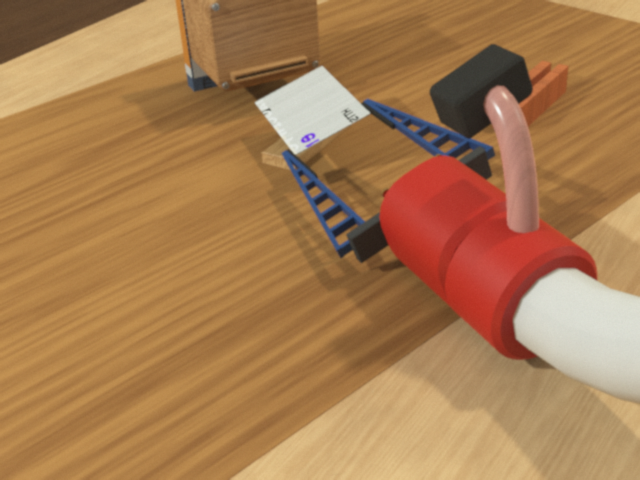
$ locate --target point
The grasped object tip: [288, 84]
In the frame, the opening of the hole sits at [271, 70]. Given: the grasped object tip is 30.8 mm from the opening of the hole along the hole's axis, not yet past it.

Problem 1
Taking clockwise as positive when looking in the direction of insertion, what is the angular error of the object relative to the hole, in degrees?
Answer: -18°
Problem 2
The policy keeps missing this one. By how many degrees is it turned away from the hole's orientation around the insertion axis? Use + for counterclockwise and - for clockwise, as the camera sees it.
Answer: 18°
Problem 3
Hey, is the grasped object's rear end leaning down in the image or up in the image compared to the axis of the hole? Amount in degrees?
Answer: 0°
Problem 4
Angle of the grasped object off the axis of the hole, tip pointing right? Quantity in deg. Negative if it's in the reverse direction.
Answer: 5
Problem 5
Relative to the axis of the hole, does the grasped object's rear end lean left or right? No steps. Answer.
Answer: left
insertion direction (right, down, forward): [-0.43, -0.48, 0.77]
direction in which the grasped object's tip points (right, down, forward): [-0.35, -0.50, 0.79]
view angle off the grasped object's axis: 29°
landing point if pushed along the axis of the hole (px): [271, 70]
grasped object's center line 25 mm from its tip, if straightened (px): [303, 97]
